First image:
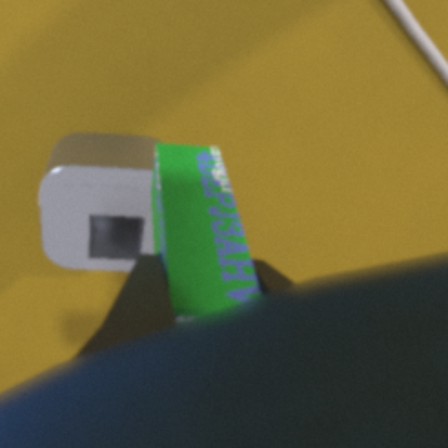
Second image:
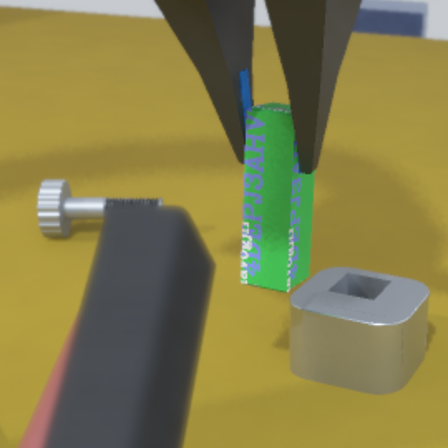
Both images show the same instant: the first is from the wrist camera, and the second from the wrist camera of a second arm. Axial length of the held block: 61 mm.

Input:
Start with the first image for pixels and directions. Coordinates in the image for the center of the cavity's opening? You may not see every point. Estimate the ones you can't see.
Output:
(115, 238)
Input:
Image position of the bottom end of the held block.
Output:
(182, 169)
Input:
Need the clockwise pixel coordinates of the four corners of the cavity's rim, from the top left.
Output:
(89, 214), (145, 217), (140, 260), (88, 258)
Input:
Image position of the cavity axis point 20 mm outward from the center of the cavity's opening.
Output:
(114, 275)
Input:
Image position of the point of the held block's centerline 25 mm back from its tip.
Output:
(192, 223)
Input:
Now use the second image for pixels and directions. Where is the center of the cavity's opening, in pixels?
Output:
(360, 285)
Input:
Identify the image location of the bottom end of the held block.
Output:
(275, 281)
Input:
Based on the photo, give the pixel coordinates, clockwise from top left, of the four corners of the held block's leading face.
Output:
(244, 284), (266, 271), (305, 279), (285, 292)
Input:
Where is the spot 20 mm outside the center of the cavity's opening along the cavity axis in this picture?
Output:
(362, 237)
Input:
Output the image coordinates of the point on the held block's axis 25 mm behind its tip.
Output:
(278, 213)
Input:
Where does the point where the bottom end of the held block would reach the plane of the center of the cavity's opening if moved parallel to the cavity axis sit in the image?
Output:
(275, 314)
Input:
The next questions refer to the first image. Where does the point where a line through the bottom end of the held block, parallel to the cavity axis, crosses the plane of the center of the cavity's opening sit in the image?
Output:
(178, 151)
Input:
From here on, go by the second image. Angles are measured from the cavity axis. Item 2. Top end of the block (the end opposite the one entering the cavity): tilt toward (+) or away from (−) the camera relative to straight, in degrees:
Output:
-4°
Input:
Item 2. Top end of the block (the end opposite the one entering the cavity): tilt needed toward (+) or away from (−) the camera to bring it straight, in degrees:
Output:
4°
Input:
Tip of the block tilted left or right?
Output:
Left
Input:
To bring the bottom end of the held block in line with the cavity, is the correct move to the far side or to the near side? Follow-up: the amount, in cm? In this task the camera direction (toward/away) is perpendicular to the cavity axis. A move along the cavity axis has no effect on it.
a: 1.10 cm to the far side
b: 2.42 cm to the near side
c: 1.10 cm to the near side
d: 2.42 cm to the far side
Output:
d
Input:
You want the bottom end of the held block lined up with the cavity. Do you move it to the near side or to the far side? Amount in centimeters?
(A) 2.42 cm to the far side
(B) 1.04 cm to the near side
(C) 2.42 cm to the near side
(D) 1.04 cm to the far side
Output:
A
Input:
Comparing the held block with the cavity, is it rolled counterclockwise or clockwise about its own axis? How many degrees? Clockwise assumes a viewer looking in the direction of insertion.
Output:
1° counterclockwise
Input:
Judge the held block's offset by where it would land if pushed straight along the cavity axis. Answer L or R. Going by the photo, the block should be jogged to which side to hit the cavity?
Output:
R
